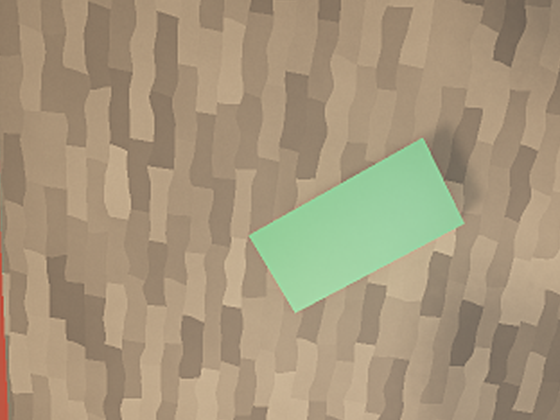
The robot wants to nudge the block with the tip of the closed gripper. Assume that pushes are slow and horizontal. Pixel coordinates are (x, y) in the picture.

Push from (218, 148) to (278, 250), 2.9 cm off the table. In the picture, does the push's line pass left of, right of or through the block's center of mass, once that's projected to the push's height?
Left of it

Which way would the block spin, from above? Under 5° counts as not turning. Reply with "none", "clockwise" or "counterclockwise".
counterclockwise
